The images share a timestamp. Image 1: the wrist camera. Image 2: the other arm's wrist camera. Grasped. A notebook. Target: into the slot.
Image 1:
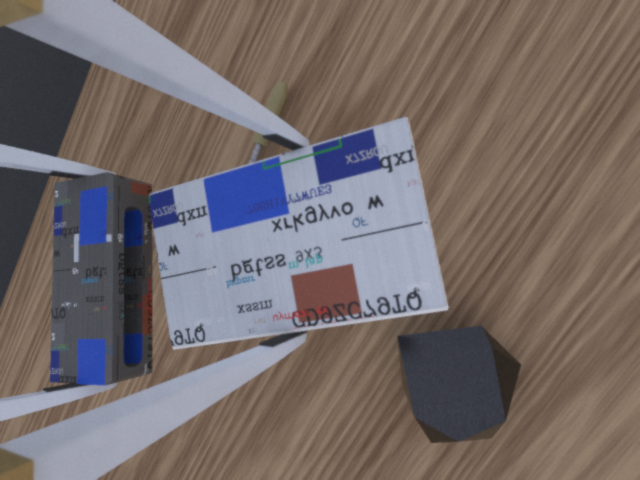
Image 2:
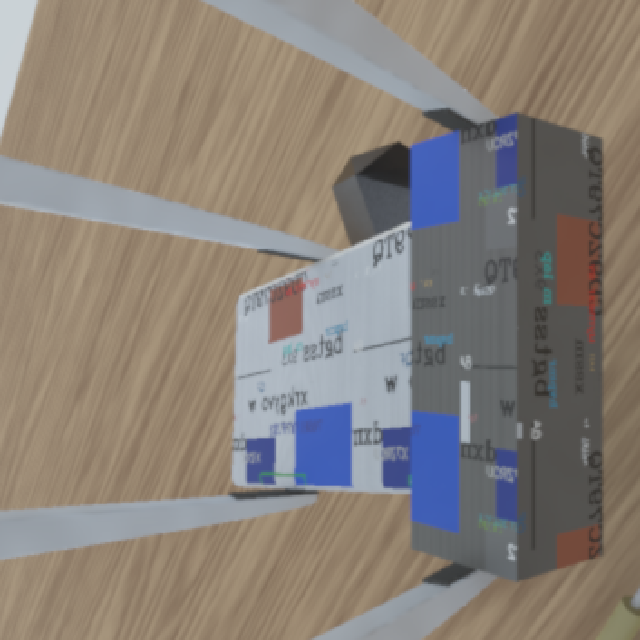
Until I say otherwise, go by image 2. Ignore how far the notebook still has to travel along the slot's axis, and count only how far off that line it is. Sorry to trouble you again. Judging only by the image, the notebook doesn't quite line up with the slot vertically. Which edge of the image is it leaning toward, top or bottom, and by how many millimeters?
Bottom, 6.1 mm
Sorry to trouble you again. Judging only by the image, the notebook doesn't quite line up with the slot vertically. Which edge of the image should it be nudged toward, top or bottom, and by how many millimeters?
Top, 6.1 mm
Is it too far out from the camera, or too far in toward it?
Too far out from the camera, 3.7 mm.
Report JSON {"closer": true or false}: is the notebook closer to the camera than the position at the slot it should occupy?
{"closer": false}
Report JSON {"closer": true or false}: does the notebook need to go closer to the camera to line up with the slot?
{"closer": true}
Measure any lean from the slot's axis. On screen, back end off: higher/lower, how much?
Lower, 7°
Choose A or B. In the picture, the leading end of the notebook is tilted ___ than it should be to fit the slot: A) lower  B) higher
B
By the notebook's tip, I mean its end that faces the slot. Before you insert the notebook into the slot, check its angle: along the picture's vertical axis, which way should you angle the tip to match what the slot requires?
Down
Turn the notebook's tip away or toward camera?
away
